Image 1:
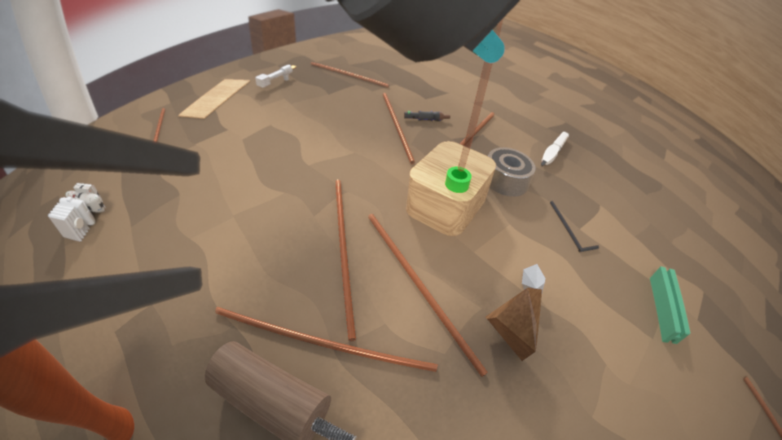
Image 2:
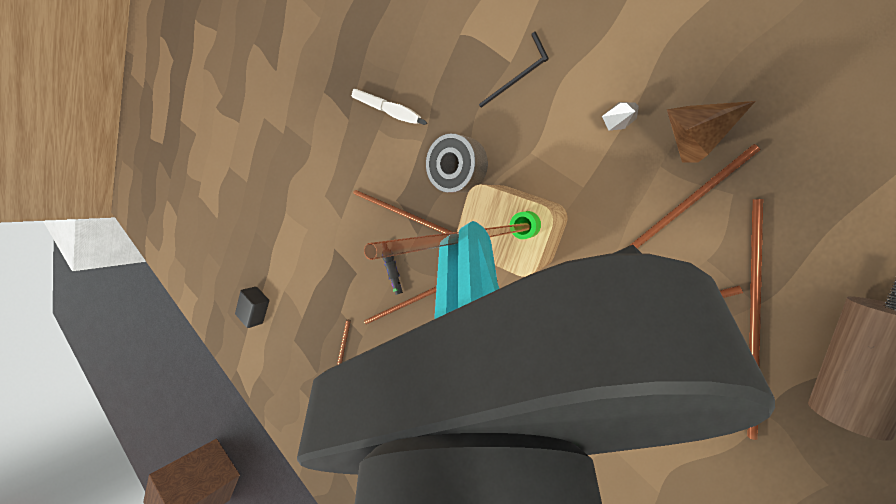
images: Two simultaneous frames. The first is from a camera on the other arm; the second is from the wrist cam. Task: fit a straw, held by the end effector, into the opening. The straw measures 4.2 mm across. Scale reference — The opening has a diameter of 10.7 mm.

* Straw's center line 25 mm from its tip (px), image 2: (510,229)
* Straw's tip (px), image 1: (461,168)
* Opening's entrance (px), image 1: (459,174)
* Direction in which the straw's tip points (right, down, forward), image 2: [0.48, -0.11, 0.87]
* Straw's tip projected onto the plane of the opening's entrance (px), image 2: (530,225)
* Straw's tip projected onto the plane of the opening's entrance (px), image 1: (458,178)
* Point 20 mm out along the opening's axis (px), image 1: (465,148)

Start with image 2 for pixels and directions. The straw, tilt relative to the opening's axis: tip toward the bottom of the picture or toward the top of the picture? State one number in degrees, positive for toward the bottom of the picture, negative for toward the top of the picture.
1
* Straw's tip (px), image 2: (525,226)
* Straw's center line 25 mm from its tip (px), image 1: (469,135)

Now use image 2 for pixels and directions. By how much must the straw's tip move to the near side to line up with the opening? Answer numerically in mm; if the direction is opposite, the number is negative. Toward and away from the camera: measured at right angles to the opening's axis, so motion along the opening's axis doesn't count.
-4.8

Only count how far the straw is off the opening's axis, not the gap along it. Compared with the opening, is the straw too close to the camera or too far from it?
Too close
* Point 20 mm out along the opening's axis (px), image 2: (509,228)

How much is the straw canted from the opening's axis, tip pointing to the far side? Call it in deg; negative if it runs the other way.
3

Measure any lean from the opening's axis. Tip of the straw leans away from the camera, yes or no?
Yes
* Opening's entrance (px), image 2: (522,225)

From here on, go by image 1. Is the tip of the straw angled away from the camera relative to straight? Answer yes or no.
yes

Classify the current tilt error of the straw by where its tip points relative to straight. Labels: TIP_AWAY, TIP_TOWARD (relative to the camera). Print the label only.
TIP_AWAY

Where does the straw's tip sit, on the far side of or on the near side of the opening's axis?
Near side
